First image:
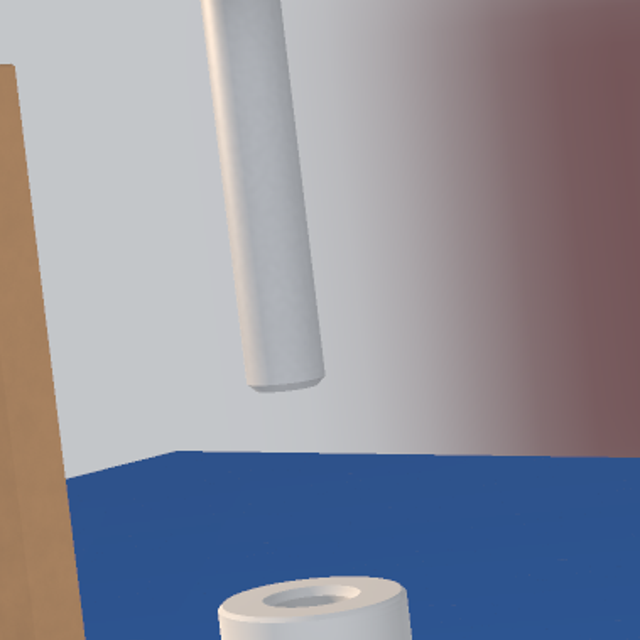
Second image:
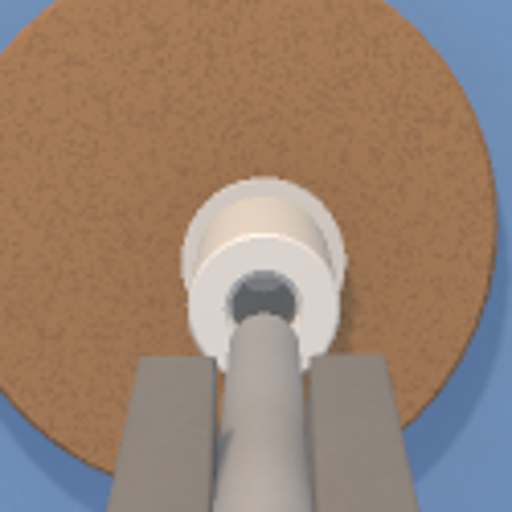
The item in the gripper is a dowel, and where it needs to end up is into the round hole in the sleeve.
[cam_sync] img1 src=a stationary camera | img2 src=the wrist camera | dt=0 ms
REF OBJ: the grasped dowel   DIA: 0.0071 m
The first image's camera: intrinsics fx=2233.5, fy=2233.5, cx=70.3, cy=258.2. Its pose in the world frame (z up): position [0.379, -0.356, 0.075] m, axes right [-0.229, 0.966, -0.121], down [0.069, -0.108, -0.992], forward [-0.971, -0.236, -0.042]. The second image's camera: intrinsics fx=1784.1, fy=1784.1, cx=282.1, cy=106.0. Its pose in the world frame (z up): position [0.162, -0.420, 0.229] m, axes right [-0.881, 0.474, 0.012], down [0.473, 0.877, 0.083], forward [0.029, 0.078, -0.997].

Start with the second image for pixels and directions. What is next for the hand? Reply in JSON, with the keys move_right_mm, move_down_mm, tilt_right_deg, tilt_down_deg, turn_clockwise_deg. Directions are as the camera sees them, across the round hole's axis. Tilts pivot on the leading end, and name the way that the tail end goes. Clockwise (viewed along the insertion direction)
{"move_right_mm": 0.0, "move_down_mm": 0.0, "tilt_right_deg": 0, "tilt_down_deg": 0, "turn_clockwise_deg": 0}
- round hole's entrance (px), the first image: (311, 596)
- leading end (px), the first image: (286, 387)
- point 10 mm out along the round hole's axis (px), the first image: (298, 486)
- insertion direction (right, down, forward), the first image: [0.12, 0.99, 0.04]
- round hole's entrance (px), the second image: (263, 309)
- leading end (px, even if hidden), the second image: (264, 347)
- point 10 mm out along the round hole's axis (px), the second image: (264, 328)
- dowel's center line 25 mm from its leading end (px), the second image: (263, 409)
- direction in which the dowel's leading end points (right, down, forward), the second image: [-0.01, -0.08, 1.00]
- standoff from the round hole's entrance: 19.0 mm
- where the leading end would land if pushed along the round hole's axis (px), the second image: (263, 309)
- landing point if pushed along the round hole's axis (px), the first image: (311, 596)
